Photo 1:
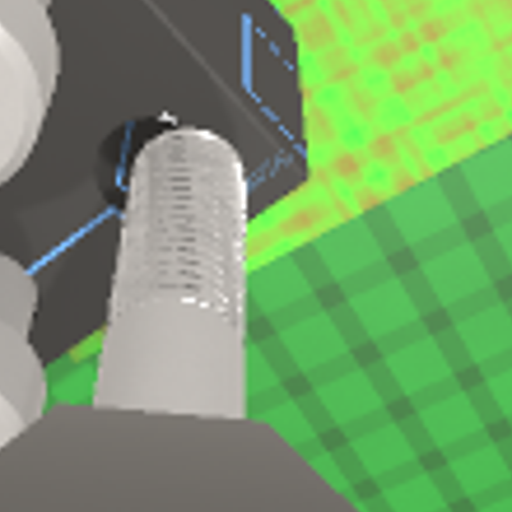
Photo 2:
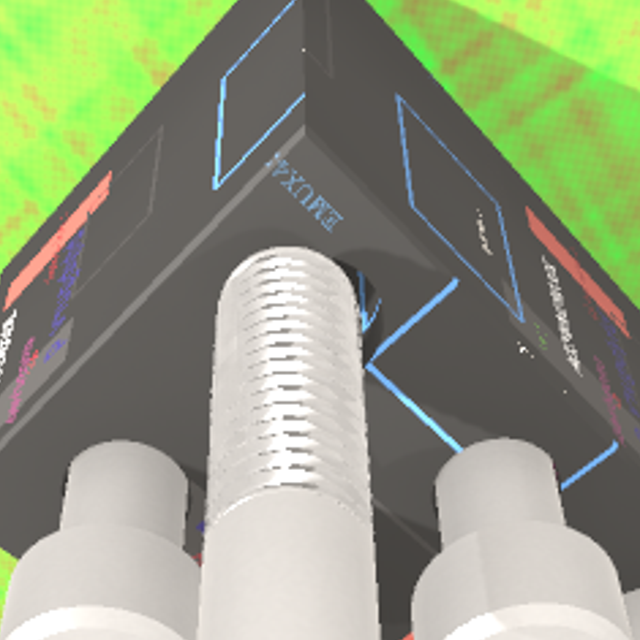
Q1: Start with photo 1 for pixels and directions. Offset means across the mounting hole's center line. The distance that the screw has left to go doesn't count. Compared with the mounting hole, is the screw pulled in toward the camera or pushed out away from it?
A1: Pulled in
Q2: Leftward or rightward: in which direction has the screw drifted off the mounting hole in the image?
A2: Rightward
